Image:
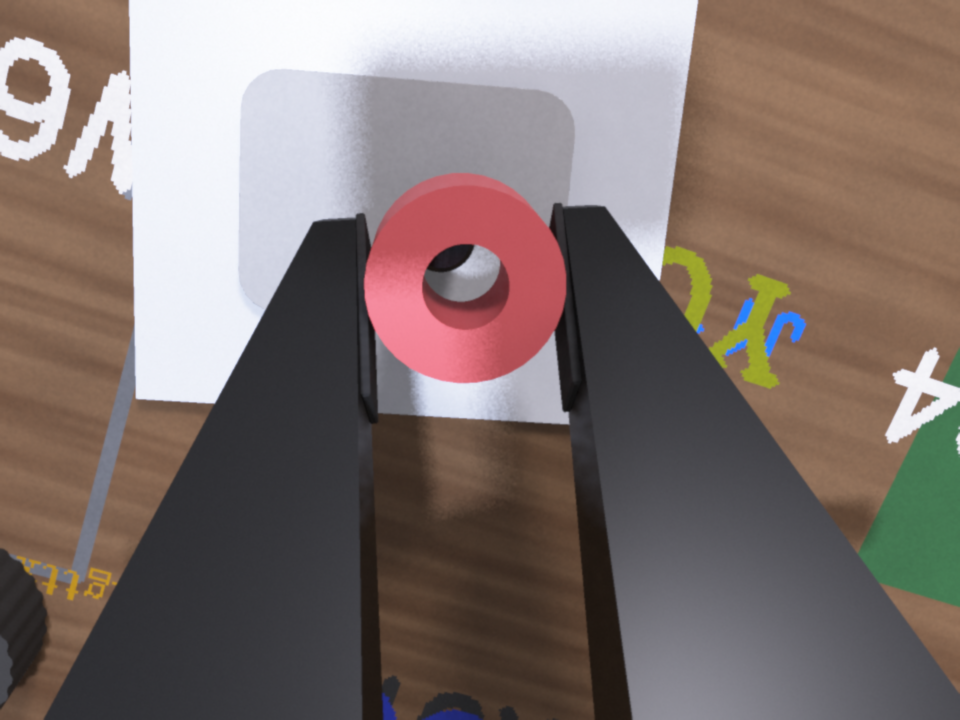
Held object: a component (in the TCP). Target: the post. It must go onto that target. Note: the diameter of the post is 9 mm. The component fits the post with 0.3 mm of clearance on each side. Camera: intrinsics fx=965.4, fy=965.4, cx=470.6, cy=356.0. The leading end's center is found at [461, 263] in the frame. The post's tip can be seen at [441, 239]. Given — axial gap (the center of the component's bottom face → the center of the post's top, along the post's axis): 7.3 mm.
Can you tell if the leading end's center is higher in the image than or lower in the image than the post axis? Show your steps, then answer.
Leading end at [461, 263], post at [441, 239]
Gap along the axis ≈ 7.3 mm
Pushed straight on, it lands at [458, 252]
Its miss has a component of 13.8 px down in the image
Scale that way ≈ 7.59 px/mm
Offset = 13.8 / 7.59 = 1.8 mm
So: Lower

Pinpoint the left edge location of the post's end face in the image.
[411, 239]

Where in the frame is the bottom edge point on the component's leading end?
[461, 349]

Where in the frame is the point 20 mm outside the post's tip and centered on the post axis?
[444, 268]

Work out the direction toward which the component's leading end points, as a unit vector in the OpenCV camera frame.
[-0.05, -0.28, 0.96]
